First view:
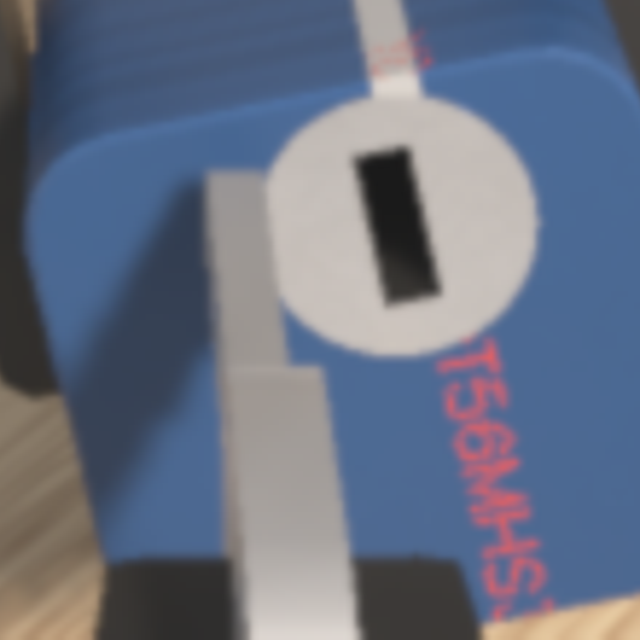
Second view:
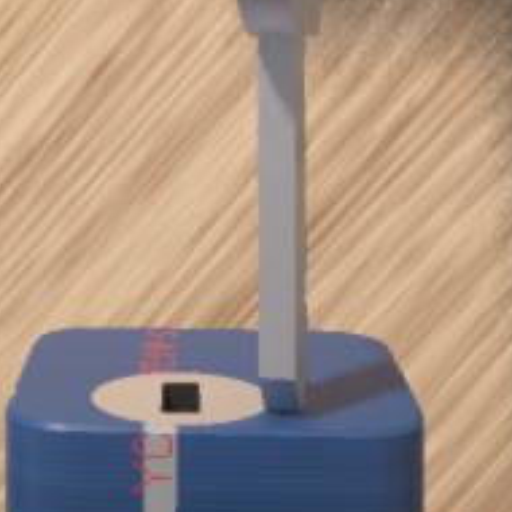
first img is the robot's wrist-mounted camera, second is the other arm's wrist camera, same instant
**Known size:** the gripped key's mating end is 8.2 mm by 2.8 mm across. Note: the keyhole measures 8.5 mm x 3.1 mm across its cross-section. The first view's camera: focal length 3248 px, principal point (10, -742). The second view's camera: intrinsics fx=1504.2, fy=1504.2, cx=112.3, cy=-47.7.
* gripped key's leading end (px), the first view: (233, 217)
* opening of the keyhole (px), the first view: (397, 225)
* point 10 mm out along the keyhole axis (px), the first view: (416, 322)
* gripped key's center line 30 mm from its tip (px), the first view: (271, 574)
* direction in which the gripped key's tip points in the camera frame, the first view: [0.01, -0.21, 0.98]
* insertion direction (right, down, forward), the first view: [0.03, -0.17, 0.99]
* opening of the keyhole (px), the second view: (180, 397)
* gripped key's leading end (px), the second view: (284, 405)
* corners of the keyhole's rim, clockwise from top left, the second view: (162, 382), (199, 383), (200, 414), (160, 413)
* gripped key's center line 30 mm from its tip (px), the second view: (283, 18)
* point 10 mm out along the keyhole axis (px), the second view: (181, 271)
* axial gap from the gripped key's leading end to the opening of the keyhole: 0 mm
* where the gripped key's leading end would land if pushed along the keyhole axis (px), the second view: (284, 408)
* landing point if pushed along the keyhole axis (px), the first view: (233, 215)
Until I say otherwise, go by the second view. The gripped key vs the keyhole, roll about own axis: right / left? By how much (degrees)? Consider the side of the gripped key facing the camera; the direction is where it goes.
left, 11.5°
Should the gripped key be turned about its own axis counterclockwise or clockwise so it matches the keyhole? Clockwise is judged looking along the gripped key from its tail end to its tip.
counterclockwise
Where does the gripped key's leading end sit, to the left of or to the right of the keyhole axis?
right
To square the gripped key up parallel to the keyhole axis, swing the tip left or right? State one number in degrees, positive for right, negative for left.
-0.2
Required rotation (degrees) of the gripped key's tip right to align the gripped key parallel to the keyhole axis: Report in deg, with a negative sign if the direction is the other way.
-0.2
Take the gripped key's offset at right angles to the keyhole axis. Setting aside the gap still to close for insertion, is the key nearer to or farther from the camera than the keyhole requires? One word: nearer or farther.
nearer
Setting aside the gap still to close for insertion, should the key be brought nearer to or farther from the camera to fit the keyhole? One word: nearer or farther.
farther
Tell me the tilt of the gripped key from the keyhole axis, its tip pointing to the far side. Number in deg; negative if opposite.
-2.5
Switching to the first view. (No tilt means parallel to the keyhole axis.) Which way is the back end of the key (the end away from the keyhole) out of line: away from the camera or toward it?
Away from the camera
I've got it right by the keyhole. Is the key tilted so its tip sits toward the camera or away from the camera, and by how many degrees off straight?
Tip toward the camera, 2.5°
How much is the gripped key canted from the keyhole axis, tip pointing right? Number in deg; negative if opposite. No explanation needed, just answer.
-0.3
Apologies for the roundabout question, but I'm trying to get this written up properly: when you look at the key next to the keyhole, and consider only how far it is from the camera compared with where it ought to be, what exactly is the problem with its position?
It's too close to the camera
